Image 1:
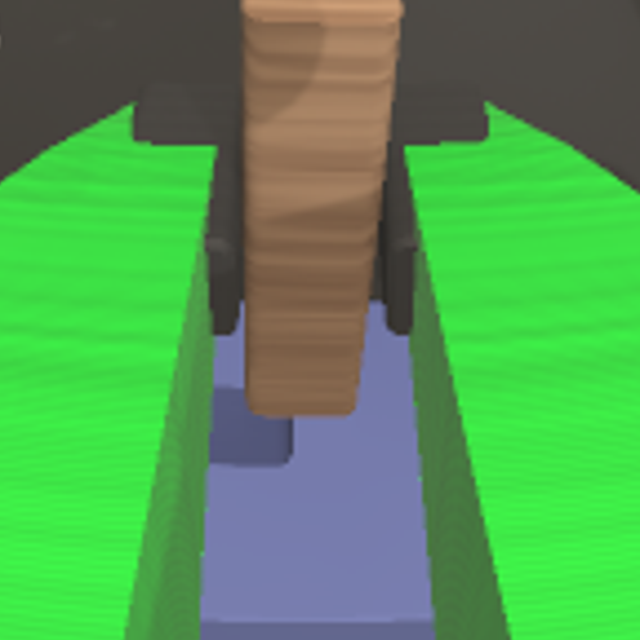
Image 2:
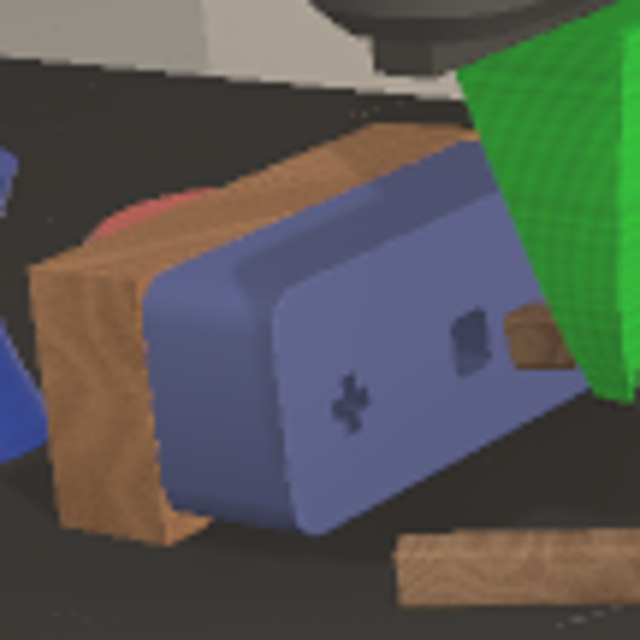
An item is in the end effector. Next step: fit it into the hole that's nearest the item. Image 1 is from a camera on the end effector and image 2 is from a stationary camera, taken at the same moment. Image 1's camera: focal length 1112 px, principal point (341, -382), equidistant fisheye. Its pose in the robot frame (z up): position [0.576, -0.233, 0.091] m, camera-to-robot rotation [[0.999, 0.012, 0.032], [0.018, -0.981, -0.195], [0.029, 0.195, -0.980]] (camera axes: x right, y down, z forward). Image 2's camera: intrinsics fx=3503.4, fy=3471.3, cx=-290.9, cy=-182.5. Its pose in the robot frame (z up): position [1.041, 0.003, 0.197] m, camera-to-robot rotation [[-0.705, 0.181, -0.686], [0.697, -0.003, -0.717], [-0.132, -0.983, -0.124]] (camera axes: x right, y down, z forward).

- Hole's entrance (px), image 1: (238, 426)
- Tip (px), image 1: (301, 374)
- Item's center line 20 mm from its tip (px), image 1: (308, 237)
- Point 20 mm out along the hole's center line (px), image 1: (229, 294)
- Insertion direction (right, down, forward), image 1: [-0.02, 0.98, 0.19]
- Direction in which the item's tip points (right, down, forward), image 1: [-0.05, 0.95, 0.32]
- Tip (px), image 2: (522, 335)
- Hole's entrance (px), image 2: (470, 343)
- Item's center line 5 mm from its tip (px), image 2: (548, 335)
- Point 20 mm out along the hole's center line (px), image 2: (576, 356)
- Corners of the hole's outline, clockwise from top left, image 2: (449, 321), (485, 304), (491, 364), (456, 382)
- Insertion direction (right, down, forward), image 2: [-0.70, 0.00, 0.72]
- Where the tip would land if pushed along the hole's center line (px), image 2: (447, 326)
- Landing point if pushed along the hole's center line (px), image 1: (301, 463)
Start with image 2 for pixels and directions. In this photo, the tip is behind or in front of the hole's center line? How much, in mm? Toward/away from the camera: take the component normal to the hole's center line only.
7.3 mm in front
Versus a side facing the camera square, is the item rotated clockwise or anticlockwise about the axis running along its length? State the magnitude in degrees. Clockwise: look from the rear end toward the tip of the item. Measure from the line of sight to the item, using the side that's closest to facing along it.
Unclear from this view: somewhere between 15 degrees clockwise and 29 degrees anticlockwise. I'd look again from closer, or from another side.
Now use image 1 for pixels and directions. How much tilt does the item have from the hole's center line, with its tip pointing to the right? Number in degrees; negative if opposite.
-1
